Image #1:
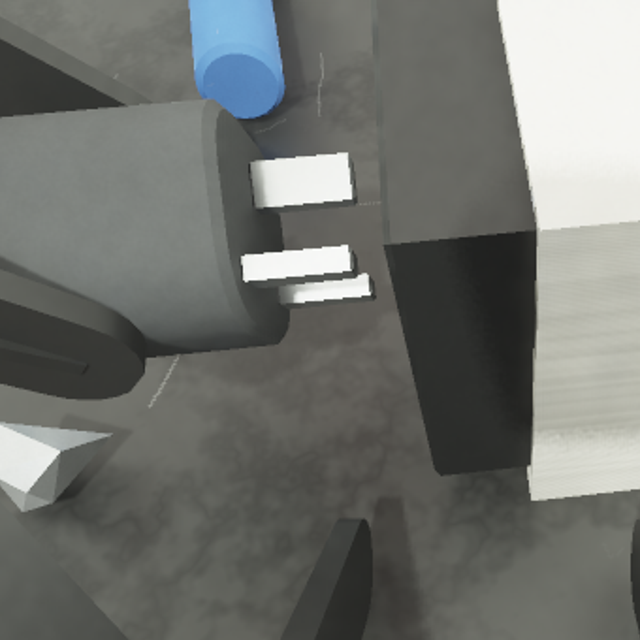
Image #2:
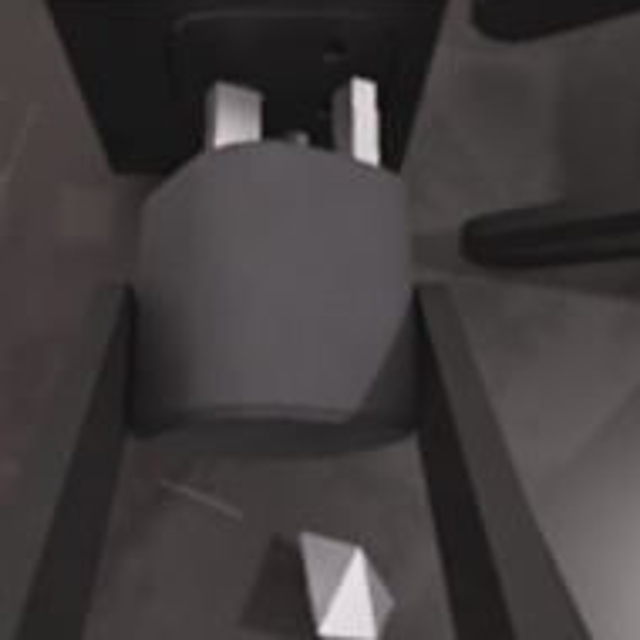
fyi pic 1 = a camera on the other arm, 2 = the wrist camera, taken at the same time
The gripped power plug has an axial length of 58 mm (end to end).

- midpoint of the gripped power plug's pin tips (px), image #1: [359, 222]
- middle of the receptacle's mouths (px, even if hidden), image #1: [401, 245]
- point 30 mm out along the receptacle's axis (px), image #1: [236, 262]
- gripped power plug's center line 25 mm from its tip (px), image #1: [216, 235]
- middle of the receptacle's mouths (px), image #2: [281, 81]
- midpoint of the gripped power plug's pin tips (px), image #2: [272, 101]
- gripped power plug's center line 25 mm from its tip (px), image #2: [272, 235]
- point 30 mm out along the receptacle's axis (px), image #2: [281, 236]
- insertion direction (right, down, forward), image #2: [0.00, -0.92, 0.39]
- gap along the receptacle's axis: 6.8 mm
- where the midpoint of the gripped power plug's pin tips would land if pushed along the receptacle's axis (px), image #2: [272, 67]
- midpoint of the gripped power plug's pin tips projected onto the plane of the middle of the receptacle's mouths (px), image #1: [397, 218]
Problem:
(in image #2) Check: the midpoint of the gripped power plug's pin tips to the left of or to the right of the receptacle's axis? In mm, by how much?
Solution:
1.6 mm left
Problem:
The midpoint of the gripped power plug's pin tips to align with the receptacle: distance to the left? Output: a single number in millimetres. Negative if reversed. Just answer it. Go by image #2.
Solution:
-1.6
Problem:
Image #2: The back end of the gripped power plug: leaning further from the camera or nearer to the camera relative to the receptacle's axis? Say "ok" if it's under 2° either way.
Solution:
ok
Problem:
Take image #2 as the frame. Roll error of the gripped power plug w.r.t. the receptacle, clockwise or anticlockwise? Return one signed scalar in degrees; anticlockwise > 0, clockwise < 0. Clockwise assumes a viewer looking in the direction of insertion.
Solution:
-29
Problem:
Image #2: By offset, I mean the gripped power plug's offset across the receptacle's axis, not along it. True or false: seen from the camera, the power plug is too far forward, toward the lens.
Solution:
True
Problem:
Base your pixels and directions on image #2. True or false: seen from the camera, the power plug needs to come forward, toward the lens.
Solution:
False
